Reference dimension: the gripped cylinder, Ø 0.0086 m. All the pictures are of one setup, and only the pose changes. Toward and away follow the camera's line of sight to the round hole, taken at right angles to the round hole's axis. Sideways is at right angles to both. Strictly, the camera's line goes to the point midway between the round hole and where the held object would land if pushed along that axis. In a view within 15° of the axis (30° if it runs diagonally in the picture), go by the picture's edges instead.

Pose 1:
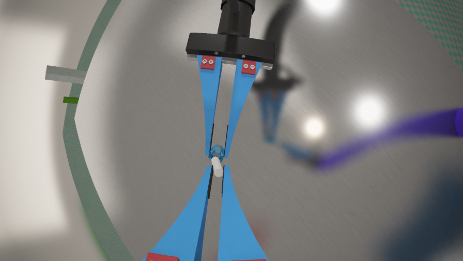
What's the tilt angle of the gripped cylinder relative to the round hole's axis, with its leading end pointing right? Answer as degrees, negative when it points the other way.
-11.8
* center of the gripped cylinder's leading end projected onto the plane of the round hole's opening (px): (215,158)
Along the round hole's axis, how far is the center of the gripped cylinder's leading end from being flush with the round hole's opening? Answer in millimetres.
Unclear from this far: roughly 5 to 26 mm. A closer look would settle it.

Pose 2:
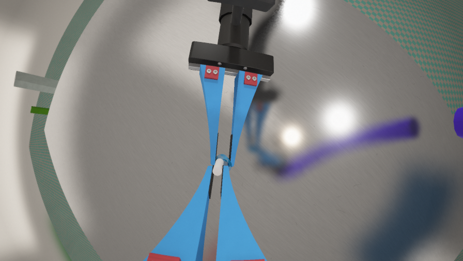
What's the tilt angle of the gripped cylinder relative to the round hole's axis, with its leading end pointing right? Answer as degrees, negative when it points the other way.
10.1
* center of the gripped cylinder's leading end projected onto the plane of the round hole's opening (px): (219,161)
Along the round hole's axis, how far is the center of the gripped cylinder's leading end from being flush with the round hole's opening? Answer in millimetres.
Unclear from this far: roughly 3 to 24 mm. A closer look would settle it.

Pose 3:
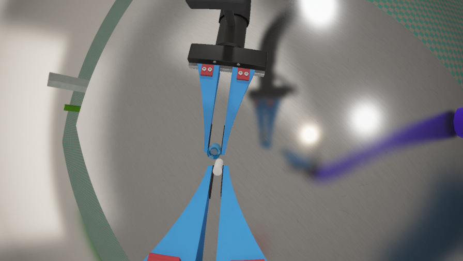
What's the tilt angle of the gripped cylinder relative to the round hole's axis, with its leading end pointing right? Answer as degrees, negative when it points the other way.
-0.5
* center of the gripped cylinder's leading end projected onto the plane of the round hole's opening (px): (220,156)
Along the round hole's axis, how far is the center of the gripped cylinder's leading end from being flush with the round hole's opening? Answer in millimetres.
Unclear when looking along the axis: roughly 26 to 50 mm. A look from the side would settle it.

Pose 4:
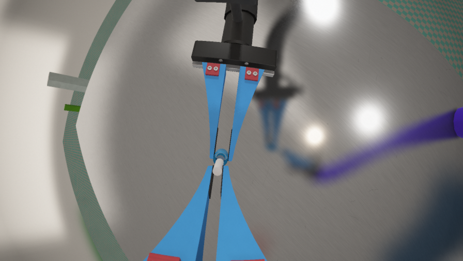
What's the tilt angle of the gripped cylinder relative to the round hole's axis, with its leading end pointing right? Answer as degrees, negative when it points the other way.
0.0
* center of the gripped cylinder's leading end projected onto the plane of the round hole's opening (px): (220,159)
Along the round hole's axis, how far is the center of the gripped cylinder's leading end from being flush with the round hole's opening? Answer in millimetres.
Unclear from this far: roughly 9 to 30 mm. A closer look would settle it.

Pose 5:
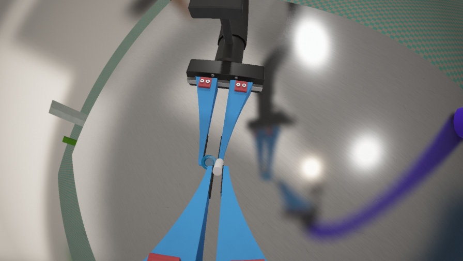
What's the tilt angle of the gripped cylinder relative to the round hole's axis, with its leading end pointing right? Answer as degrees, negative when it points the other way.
0.6
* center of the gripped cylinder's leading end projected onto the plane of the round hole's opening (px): (219,162)
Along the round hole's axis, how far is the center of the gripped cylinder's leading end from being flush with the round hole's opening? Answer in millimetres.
Unclear when looking along the axis: roughly 0 to 21 mm. A look from the side would settle it.
